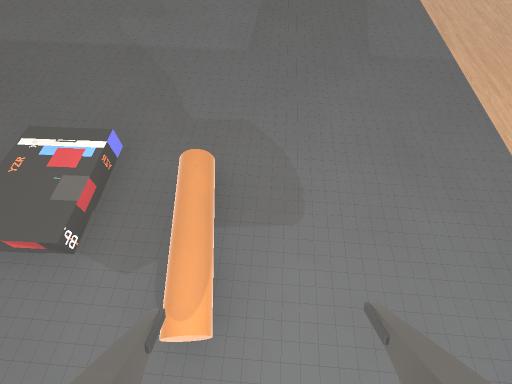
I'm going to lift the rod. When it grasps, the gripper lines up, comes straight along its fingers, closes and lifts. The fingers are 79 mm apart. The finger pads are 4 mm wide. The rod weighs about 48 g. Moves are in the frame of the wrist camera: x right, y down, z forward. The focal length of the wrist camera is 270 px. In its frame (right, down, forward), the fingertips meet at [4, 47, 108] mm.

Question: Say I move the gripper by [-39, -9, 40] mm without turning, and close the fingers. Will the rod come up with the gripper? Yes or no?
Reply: Yes

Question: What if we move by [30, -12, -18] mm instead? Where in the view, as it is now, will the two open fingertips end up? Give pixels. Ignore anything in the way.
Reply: [238, 301] and [476, 293]
